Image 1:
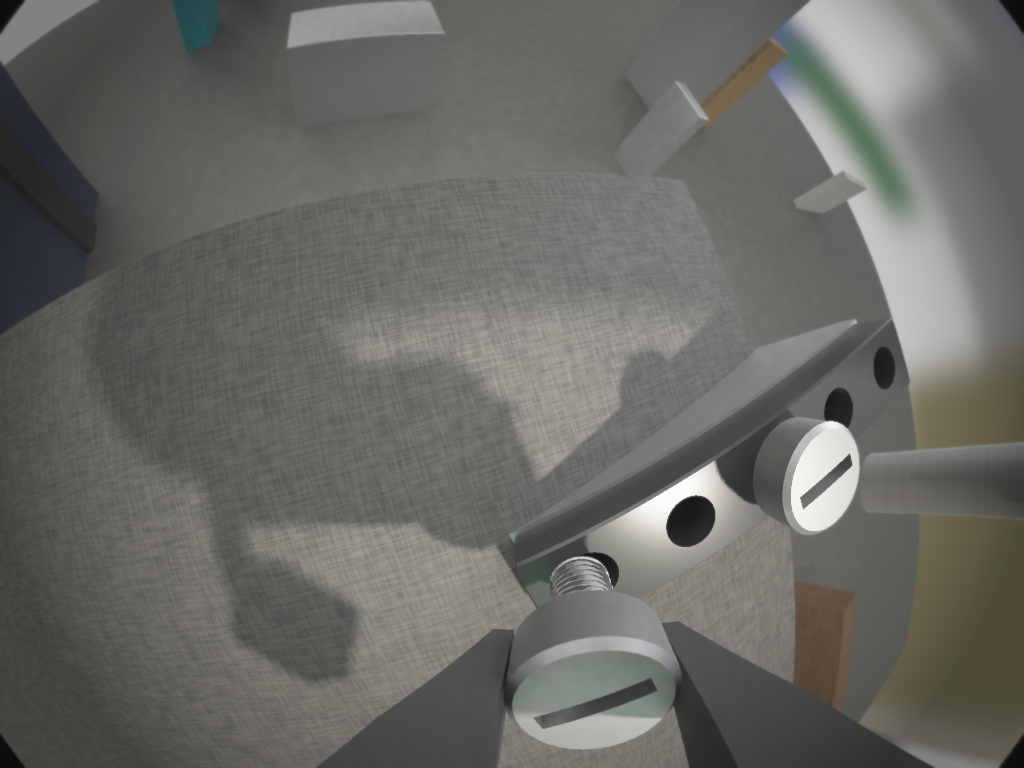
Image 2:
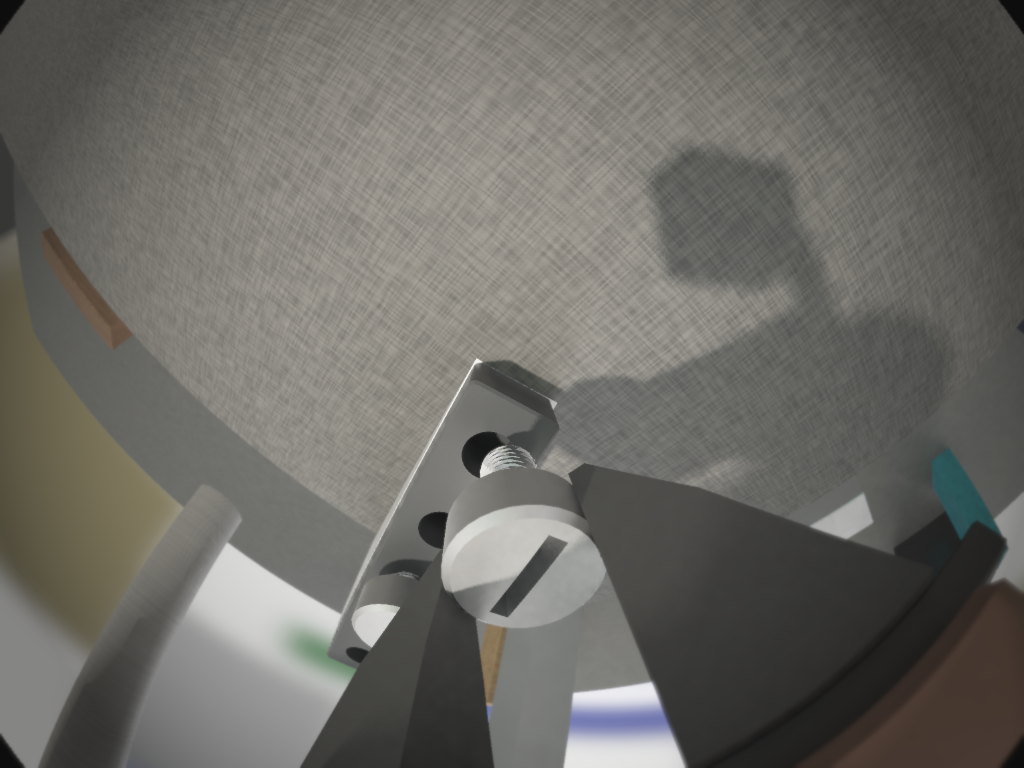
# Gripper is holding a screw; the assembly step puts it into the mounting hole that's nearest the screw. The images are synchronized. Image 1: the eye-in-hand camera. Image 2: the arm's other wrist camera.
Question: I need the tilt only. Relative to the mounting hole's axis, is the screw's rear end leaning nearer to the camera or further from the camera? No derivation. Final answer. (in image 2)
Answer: nearer
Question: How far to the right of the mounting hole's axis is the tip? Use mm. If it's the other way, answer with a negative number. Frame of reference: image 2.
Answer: 7.2
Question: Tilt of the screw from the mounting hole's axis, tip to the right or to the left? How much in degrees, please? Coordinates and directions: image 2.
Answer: left, 3 degrees
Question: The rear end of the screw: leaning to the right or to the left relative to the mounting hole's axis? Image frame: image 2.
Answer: right
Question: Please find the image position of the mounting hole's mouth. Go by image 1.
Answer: [591, 577]
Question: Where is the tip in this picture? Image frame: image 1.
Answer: [579, 580]
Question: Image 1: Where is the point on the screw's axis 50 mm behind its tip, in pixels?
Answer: [592, 684]
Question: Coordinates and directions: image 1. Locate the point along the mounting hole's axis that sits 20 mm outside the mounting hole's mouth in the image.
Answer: [602, 606]
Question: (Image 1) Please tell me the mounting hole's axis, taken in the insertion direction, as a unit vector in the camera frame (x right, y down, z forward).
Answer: [0.02, -0.01, 1.00]
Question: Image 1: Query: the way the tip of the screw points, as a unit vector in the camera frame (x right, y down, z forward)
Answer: [0.10, -0.02, 1.00]
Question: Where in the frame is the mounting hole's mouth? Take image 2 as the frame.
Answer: [488, 456]
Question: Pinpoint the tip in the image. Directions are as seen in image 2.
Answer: [508, 469]
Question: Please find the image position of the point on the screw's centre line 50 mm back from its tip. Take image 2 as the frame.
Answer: [523, 560]
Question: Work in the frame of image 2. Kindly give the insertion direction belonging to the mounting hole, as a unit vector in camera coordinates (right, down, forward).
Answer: [-0.02, -0.28, 0.96]
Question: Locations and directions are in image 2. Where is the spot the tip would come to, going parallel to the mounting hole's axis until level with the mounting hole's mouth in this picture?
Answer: [508, 457]
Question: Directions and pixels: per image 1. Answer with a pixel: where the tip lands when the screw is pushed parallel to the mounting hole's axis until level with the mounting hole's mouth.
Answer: [576, 567]
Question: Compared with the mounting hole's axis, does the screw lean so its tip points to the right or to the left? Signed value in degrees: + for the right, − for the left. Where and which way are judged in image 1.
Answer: 4
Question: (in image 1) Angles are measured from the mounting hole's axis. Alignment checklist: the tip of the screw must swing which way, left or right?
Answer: left
